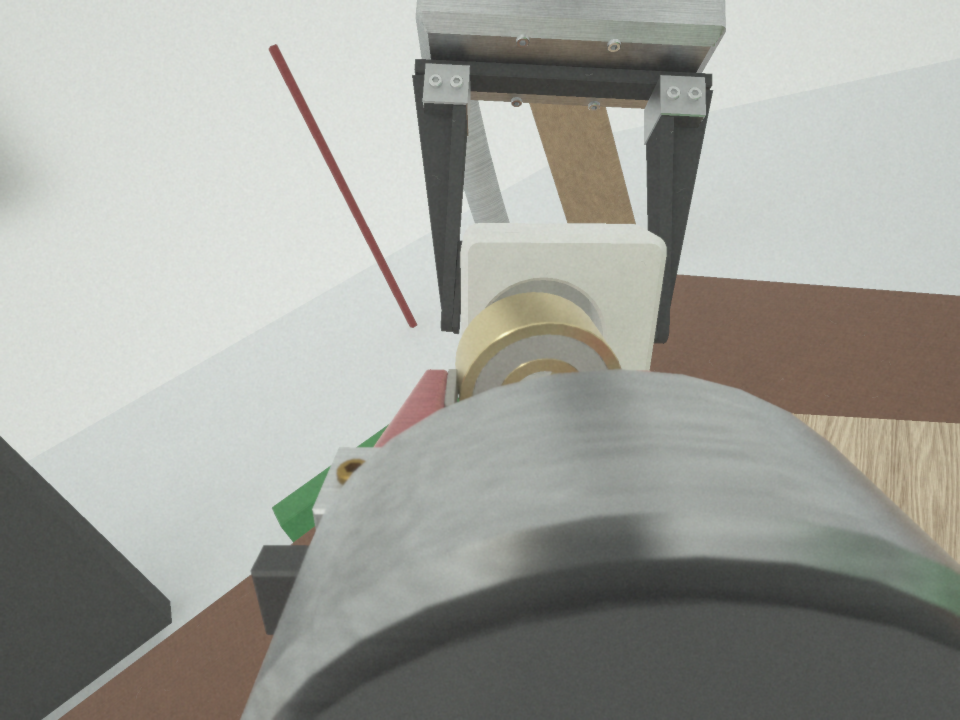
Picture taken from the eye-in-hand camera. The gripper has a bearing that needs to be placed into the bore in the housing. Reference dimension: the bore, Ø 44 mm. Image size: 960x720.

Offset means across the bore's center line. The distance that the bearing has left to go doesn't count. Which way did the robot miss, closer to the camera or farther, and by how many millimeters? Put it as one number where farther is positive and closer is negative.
-7.2 mm
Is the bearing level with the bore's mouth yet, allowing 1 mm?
No
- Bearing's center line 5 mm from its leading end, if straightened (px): (530,368)
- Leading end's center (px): (528,361)
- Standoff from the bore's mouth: 29.7 mm
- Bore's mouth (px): (540,342)
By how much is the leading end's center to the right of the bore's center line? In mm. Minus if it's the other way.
-5.0
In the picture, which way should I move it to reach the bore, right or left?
right
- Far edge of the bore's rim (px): (553,396)
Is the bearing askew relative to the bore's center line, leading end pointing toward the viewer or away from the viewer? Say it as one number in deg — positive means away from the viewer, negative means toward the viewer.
-6
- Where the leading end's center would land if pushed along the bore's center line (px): (521,327)
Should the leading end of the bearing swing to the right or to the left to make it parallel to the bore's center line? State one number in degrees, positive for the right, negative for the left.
4
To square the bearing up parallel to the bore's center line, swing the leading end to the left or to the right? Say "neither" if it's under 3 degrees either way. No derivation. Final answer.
Right
